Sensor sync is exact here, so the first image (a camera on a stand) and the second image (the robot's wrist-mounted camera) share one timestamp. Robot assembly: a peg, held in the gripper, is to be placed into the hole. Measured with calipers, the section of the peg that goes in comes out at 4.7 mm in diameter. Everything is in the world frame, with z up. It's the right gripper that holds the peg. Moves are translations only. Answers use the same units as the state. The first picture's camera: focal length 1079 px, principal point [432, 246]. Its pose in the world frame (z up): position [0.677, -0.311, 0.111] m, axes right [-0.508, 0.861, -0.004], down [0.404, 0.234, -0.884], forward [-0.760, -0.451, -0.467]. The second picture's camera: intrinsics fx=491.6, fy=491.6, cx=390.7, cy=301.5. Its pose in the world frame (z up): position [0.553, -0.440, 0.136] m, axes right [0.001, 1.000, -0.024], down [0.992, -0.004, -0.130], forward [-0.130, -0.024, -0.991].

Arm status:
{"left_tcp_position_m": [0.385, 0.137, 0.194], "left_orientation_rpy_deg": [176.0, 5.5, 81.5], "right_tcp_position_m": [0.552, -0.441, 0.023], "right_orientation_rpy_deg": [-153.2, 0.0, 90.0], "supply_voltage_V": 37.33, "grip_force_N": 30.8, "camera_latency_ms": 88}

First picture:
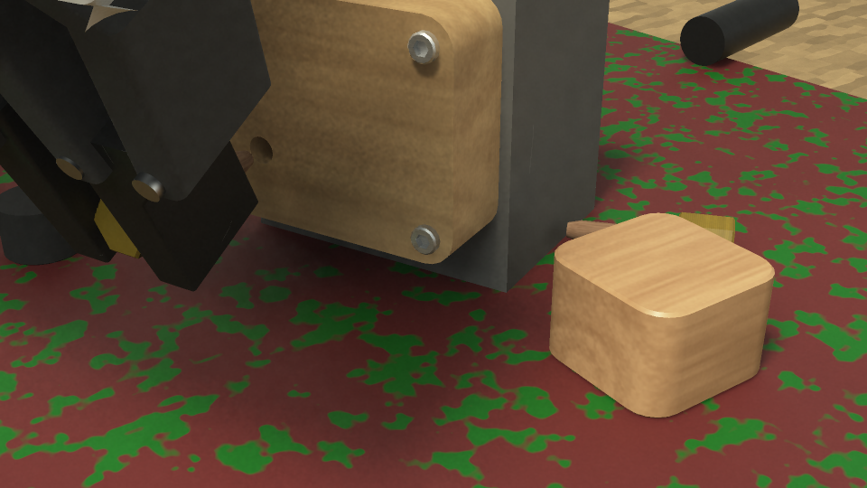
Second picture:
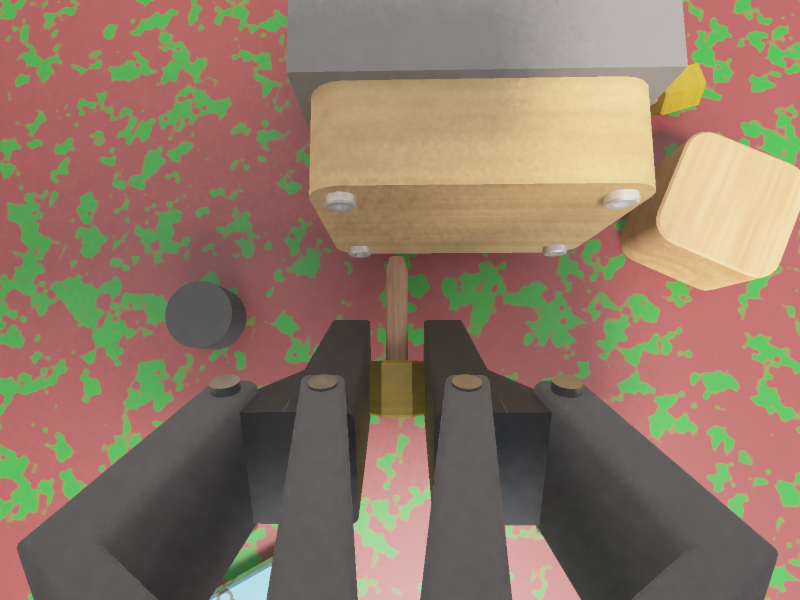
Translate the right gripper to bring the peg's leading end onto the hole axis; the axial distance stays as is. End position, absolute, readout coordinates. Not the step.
[0.552, -0.441, 0.023]
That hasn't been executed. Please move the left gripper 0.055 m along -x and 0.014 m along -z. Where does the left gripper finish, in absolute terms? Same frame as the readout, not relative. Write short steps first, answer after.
Now at [0.385, 0.137, 0.194]
Move by [-0.055, 0.000, -0.014]
x: 0.385 - 0.055 = 0.330
y: 0.137 + 0.000 = 0.137
z: 0.194 - 0.014 = 0.180
So: [0.330, 0.137, 0.180]
